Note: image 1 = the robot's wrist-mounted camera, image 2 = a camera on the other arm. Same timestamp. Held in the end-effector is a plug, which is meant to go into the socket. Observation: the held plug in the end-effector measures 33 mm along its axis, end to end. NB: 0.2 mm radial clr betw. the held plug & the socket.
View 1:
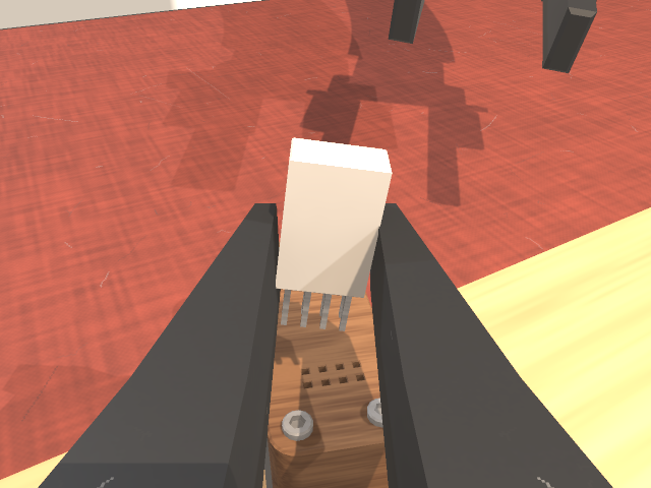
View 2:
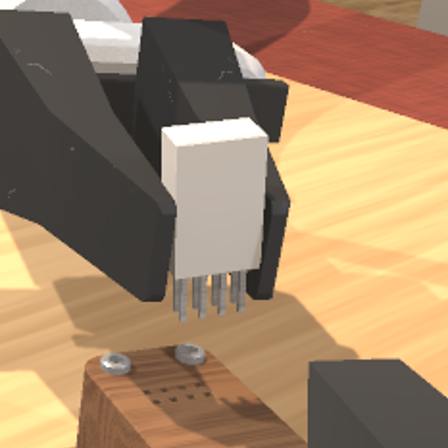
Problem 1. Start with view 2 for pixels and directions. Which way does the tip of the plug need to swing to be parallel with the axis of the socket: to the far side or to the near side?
near side
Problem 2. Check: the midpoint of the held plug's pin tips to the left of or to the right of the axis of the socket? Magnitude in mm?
3 mm right
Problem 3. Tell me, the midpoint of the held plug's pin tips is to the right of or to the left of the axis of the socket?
right
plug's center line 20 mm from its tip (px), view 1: (328, 226)
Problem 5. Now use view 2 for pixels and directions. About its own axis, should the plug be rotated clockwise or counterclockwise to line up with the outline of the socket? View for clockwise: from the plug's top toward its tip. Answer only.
counterclockwise
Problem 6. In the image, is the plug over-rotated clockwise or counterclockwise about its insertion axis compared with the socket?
clockwise
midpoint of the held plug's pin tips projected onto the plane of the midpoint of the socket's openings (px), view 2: (195, 389)
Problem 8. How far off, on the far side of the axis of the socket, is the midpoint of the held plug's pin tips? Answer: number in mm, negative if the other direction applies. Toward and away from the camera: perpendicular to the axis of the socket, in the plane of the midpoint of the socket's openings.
2
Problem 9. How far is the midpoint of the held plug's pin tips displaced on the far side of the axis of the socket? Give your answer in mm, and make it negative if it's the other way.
2
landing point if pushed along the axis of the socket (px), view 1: (314, 377)
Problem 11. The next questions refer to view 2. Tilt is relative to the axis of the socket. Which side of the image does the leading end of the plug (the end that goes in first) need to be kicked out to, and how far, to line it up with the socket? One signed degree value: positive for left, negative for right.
6.4°
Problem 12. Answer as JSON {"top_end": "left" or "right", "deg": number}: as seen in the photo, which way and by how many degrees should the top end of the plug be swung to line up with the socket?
{"top_end": "right", "deg": 6.4}
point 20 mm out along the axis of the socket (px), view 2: (193, 291)
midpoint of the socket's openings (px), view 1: (332, 374)
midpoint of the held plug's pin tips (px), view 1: (313, 319)
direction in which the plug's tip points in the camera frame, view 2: [0.02, 0.85, 0.52]
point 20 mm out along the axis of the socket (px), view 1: (333, 297)
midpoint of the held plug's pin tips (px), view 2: (208, 311)
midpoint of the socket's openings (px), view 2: (177, 392)
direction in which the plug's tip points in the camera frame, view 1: [-0.14, 0.83, 0.54]
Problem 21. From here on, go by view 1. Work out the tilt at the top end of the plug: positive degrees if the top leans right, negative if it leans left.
+7.9°
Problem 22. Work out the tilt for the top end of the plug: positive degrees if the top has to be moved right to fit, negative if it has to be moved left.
-7.9°
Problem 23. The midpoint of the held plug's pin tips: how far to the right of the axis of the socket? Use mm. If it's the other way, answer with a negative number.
-4
